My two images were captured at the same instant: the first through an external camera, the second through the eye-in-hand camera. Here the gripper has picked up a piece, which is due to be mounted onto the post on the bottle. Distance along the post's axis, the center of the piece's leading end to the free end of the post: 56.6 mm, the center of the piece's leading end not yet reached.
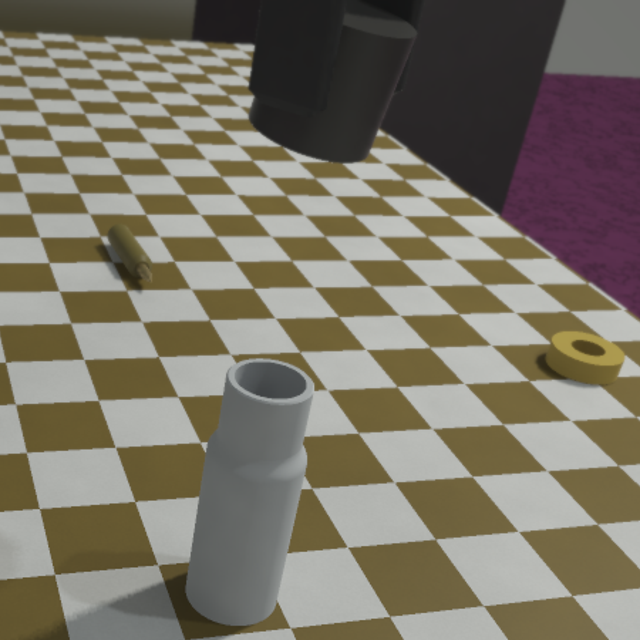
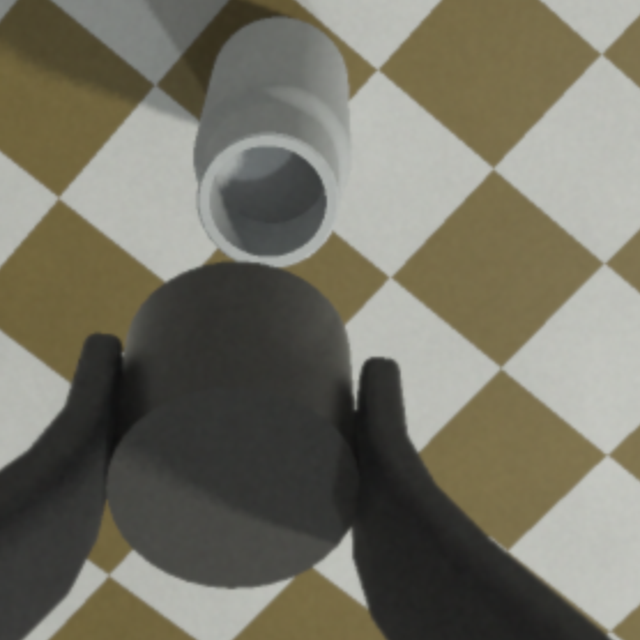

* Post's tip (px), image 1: [270, 379]
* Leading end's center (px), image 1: [308, 134]
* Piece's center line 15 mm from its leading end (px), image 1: [335, 60]
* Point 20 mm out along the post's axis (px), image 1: [285, 301]
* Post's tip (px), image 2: [267, 202]
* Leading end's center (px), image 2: [237, 356]
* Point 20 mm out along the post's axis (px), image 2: [262, 250]
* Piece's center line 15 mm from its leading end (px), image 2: [235, 437]
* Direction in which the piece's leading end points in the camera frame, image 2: [-0.03, -0.50, 0.87]
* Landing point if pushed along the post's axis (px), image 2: [257, 195]
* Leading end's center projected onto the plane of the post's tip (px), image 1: [263, 380]

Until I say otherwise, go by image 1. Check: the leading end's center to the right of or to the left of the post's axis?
Left

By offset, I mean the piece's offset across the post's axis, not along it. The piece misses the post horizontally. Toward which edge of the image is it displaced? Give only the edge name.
left

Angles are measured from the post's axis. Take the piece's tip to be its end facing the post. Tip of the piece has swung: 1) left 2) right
1

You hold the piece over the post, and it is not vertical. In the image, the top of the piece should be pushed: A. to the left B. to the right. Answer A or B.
A

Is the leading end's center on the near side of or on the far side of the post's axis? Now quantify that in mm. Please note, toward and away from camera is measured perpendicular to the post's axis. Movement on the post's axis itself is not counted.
Near side, 0.9 mm
